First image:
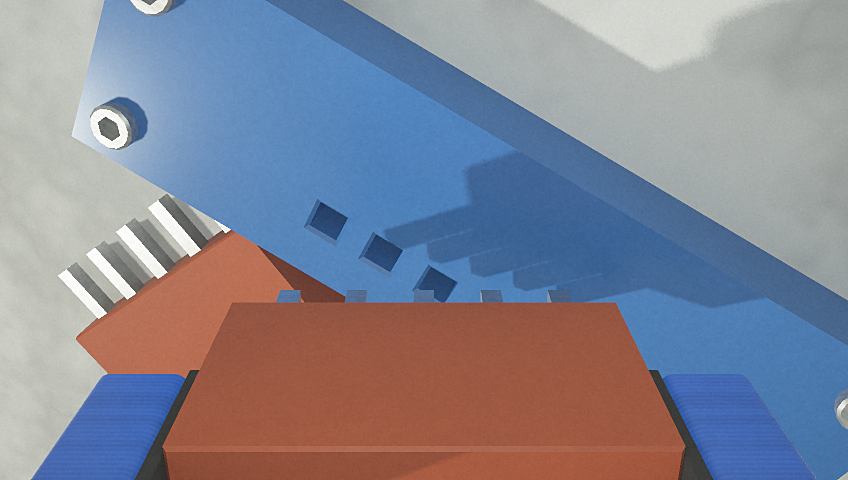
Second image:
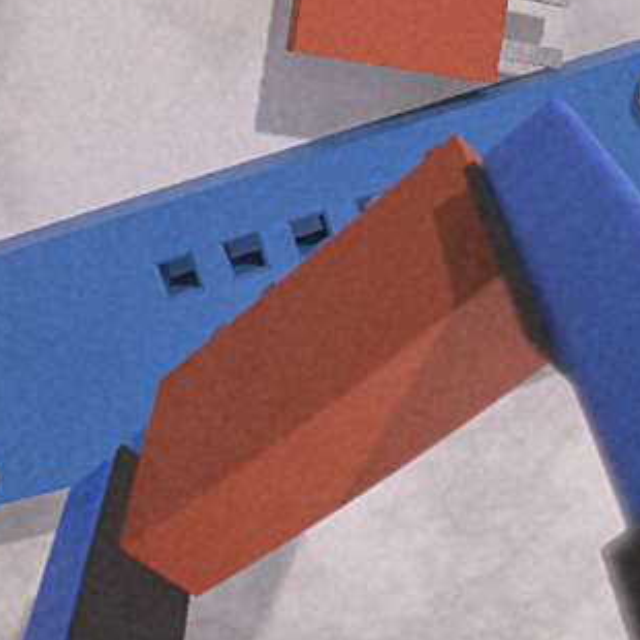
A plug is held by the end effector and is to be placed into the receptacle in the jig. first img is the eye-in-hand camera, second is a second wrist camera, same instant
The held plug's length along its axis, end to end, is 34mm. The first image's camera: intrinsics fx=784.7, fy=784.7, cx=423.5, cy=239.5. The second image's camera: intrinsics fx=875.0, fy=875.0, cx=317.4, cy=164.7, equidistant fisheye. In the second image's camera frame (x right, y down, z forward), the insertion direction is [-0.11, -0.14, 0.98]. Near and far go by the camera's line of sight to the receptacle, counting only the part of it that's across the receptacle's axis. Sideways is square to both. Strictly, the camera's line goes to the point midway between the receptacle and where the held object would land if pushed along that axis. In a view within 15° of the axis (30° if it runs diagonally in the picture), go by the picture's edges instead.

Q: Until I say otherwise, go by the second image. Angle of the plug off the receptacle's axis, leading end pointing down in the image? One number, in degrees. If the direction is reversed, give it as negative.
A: -15

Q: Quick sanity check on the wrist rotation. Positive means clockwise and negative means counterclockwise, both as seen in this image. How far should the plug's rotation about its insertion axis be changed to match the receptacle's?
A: 28°

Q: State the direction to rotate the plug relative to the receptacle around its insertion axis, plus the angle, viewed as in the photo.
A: clockwise, 28°

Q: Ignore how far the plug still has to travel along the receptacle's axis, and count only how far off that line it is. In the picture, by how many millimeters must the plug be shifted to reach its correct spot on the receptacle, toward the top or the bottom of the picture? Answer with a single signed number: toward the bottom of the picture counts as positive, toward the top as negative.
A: -0.7 mm
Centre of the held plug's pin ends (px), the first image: (423, 299)
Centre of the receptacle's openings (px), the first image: (436, 287)
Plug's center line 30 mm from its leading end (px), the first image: (423, 461)
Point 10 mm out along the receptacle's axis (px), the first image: (415, 333)
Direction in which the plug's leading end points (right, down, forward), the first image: [0.00, -0.39, 0.92]
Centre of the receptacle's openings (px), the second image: (311, 235)
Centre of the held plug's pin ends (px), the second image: (326, 250)
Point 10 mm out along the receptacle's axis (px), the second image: (321, 255)
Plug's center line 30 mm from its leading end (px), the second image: (329, 428)
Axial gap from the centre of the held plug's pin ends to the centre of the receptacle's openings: 4.8 mm
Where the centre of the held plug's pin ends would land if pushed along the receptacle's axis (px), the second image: (321, 240)
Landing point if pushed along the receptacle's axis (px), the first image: (433, 278)
